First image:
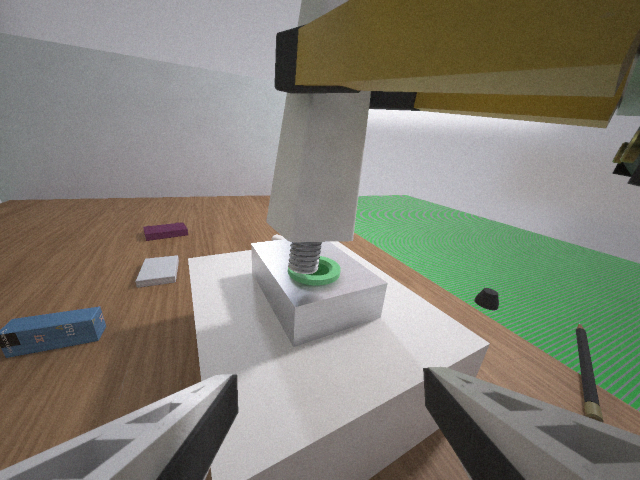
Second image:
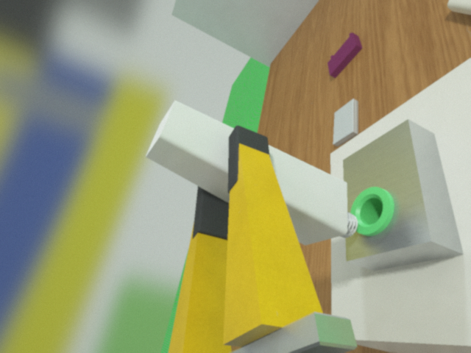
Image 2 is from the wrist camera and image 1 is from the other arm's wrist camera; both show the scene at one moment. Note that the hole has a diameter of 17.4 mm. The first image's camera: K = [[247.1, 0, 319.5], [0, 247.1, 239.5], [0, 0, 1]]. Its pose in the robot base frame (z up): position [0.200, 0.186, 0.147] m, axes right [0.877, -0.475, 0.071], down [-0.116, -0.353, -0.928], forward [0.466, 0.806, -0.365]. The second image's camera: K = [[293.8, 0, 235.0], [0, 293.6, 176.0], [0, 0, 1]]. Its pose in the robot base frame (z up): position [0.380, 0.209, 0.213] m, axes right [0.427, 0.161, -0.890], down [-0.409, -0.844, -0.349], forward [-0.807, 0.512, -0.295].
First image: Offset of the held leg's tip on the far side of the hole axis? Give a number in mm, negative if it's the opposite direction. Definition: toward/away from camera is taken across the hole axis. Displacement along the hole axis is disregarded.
-13.3
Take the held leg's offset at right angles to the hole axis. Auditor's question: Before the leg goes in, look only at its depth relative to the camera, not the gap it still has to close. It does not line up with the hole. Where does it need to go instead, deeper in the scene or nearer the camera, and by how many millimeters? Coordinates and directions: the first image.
Deeper in the scene, 13.3 mm
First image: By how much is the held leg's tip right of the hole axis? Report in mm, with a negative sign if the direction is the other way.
-6.2
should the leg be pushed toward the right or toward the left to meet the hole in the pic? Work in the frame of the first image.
toward the right
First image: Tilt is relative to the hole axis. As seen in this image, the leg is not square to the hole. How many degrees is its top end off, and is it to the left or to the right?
4.5 degrees, to the right
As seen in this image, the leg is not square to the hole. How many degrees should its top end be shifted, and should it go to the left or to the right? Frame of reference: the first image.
4.5 degrees, to the left
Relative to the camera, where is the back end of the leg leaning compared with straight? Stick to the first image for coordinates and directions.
Away from the camera
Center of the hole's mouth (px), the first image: [314, 266]
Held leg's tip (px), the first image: [302, 267]
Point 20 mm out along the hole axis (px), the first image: [316, 233]
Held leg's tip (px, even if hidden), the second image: [347, 226]
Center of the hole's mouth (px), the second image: [368, 210]
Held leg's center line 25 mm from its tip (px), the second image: [318, 210]
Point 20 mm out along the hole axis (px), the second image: [342, 199]
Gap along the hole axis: 5.7 mm
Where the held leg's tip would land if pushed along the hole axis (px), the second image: [354, 228]
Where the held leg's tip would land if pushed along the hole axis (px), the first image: [302, 277]
